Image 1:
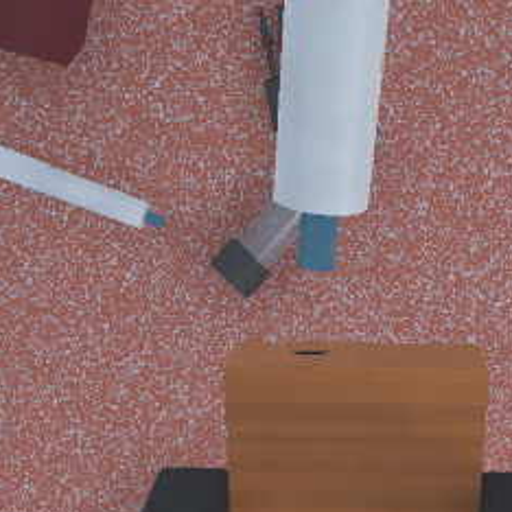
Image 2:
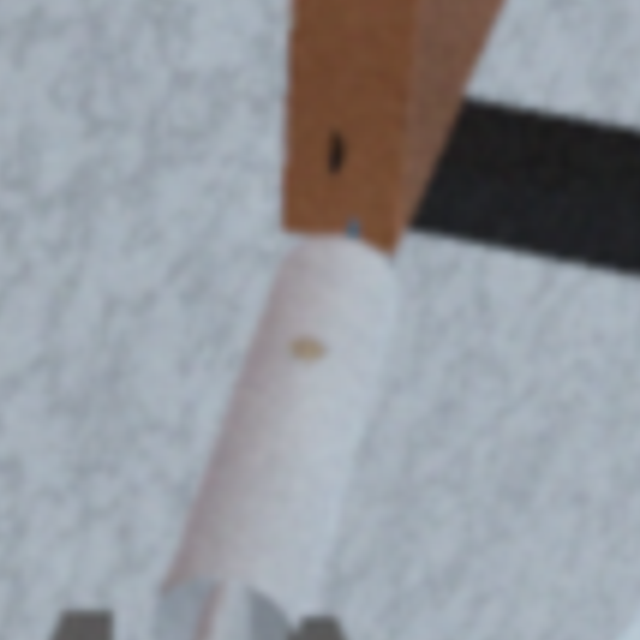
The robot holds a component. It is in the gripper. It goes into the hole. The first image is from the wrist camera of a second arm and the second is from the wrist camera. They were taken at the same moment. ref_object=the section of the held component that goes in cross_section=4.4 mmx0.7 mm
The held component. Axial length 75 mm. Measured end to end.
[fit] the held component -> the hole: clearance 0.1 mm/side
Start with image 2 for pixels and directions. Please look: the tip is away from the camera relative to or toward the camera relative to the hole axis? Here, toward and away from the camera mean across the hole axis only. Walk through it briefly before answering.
Image 2: tip at (353, 237), hole at (336, 153)
Image 1: tip at (315, 269), hole at (309, 352)
Let g be the gap along the axis, d the offset away from image 2's camera, and s the offset to the right in image 2
s ≈ 4.3 mm
In image 2 it looks 5.6 mm out along the axis: 0.64 g + 0.77 d - 0.01 s = 5.6
In image 1 it looks 9.5 mm out along the axis: 0.96 g + 0.1 d - 0.28 s = 9.5
Solving: g = 11.4 mm, d = -2.1 mm
So: toward
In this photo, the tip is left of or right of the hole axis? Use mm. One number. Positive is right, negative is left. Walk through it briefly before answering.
Tip at (353, 237), hole at (336, 153)
Gap along the axis ≈ 11.4 mm
Pushed straight in, it lands at (390, 156)
Its miss has a component of 49.7 px right
Scale that way ≈ 11.66 px/mm
Offset = 49.7 / 11.66 = 4.3 mm
So: 4.3
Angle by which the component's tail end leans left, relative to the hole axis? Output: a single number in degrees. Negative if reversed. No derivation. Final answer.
-4
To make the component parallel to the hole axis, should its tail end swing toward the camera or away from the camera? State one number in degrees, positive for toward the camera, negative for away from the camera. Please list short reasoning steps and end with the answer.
Tip at (353, 237)
30 mm back along its center line: (279, 467)
If it were straight, that would be at (239, 485)
The difference has a component of 31.4 px toward the camera
At about 9.19 px/mm, that's 31.4 / 9.19 = 3.4 mm
Its tail end leans asin(3.4 / 30) = 7° that way, so its tip points away from the camera
So: -7
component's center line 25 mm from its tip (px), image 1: (334, 30)
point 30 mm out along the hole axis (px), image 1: (307, 92)
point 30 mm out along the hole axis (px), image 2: (226, 378)
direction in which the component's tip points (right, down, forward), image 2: [0.27, -0.58, 0.77]
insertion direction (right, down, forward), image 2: [0.36, -0.63, 0.69]
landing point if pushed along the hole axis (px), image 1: (316, 364)
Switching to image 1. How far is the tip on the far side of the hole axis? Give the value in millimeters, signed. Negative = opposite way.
-4.8
